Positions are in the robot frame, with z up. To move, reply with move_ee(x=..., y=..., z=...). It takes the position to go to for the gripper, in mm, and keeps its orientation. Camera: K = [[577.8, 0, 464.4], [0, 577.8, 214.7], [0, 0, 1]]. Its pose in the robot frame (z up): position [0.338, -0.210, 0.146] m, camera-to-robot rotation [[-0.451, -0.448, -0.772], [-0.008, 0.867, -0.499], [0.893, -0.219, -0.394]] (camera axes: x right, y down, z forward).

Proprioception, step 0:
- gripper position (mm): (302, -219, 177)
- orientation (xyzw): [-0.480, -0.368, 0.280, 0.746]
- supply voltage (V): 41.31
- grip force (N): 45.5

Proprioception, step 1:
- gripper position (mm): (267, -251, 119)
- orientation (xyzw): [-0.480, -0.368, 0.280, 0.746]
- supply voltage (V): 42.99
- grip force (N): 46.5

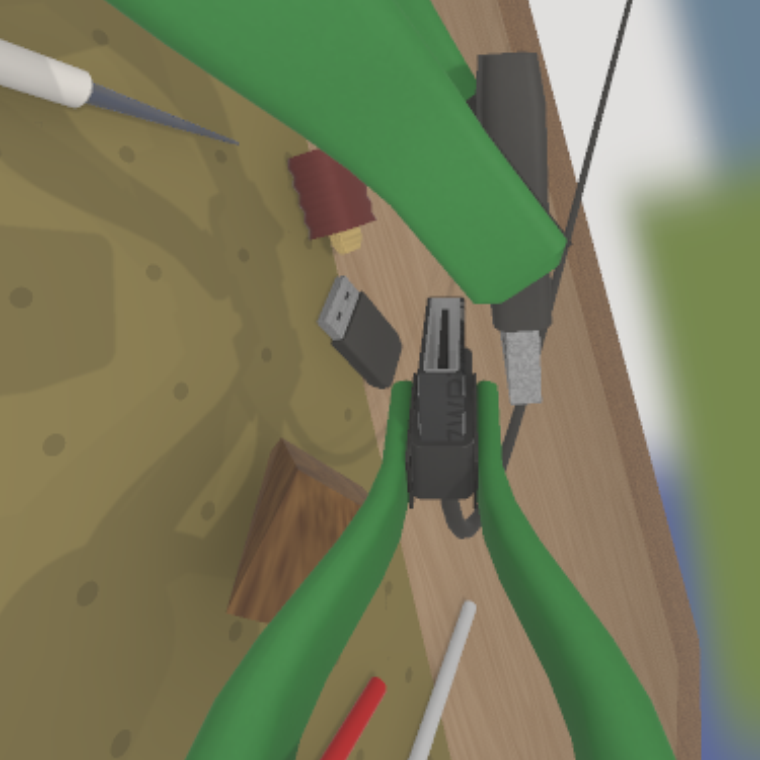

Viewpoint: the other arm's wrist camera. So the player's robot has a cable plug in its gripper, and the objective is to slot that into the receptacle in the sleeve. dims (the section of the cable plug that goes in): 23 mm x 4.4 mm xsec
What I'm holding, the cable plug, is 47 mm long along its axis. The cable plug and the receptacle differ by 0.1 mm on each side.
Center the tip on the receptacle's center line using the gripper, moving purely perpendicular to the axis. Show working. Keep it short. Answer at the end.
Now at (267, -251, 119)
Move by (-1, -9, -14)
x: 267 - 1 = 266
y: -251 - 9 = -260
z: 119 - 14 = 105
Final answer: move_ee(x=266, y=-260, z=105)

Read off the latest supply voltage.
42.99 V

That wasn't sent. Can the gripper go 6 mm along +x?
move_ee(x=273, y=-251, z=119)

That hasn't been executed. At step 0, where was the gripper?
(302, -219, 177)
